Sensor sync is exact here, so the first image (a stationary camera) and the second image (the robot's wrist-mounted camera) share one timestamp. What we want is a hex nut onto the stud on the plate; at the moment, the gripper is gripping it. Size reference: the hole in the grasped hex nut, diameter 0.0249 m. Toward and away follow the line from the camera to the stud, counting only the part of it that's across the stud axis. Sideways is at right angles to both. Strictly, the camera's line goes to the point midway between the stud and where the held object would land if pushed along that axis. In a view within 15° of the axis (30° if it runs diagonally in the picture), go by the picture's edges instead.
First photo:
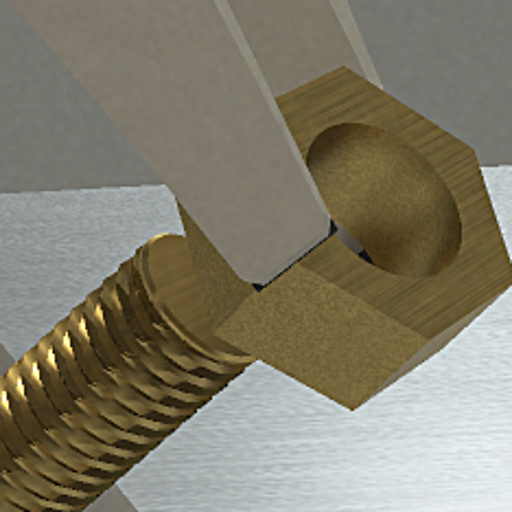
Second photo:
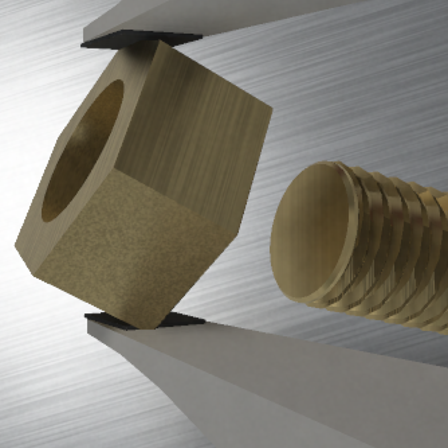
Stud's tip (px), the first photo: (208, 295)

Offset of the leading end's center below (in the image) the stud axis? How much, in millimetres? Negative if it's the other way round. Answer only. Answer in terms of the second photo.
+1

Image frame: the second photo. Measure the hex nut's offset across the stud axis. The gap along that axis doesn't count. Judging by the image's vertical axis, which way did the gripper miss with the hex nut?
Down
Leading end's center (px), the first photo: (311, 276)
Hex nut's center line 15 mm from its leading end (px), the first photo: (365, 220)
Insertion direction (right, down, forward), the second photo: [0.90, 0.21, 0.39]
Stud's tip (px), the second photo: (306, 230)
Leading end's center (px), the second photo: (190, 209)

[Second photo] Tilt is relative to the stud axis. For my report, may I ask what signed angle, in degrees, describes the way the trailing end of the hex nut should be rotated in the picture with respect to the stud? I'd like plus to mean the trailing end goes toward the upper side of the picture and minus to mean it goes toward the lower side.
-14°
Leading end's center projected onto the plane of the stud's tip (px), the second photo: (279, 230)
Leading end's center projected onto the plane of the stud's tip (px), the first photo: (235, 342)
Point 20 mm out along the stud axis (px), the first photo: (297, 215)
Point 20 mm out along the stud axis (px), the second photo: (197, 203)

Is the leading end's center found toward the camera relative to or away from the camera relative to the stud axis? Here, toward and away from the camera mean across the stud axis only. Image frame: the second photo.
Away

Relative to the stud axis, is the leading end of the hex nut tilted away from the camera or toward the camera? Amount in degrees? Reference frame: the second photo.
5 deg toward
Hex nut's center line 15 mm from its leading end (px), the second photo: (111, 166)

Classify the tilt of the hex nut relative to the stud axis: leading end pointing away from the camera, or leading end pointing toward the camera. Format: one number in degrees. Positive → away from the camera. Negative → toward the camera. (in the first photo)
+15

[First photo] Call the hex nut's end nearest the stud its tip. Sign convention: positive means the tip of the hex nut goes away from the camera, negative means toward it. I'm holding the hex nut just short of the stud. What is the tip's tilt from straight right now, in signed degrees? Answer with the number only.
15
